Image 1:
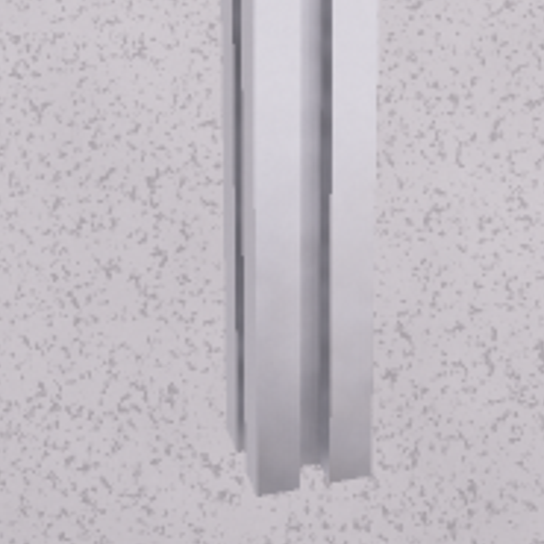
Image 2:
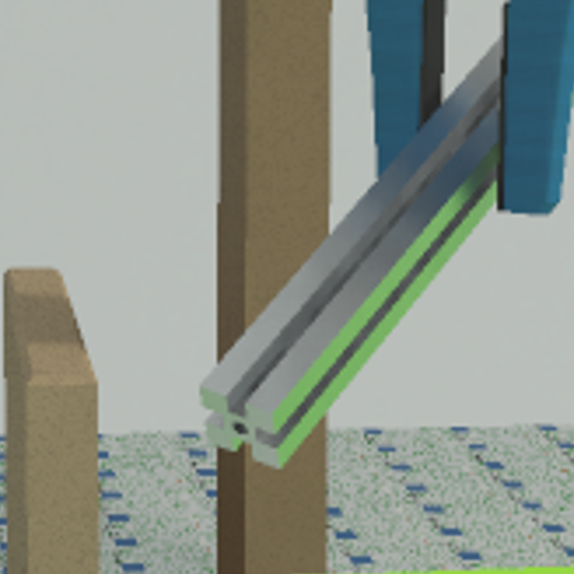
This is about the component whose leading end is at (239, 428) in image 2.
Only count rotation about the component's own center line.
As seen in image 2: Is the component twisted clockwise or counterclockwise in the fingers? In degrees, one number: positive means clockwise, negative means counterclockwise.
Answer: 16.9
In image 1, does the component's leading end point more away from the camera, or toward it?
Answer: Away
